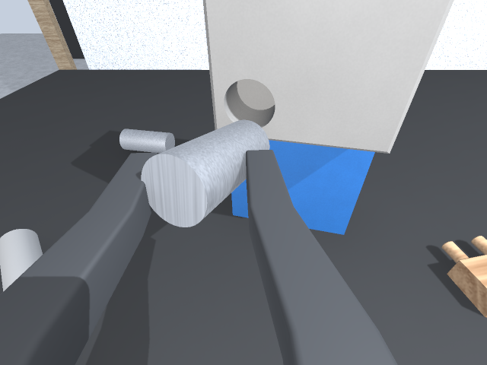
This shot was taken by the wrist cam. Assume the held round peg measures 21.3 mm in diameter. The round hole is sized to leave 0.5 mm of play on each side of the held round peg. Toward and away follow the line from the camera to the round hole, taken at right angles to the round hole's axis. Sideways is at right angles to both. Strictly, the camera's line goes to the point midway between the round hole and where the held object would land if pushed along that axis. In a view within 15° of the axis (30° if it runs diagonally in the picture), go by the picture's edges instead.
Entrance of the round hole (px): [249, 106]
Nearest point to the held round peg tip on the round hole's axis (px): [243, 116]
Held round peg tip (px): [245, 145]

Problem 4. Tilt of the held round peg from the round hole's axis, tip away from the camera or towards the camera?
Away
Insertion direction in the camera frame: [0.24, -0.62, 0.74]

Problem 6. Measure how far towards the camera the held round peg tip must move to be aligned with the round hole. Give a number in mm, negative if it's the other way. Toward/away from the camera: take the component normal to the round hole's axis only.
+11

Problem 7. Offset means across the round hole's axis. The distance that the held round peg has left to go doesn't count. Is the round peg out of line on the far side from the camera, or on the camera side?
On the far side from the camera, 11 mm.
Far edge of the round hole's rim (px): [239, 126]
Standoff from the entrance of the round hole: 10 mm
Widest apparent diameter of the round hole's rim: 53 px
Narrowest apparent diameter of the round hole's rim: 48 px
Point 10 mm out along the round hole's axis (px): [243, 116]
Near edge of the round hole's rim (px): [260, 82]
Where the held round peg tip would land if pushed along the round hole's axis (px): [251, 133]

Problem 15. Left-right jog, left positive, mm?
6 mm

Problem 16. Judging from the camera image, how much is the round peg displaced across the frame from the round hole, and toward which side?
6 mm toward the right
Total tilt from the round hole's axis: 18°
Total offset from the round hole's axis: 13 mm
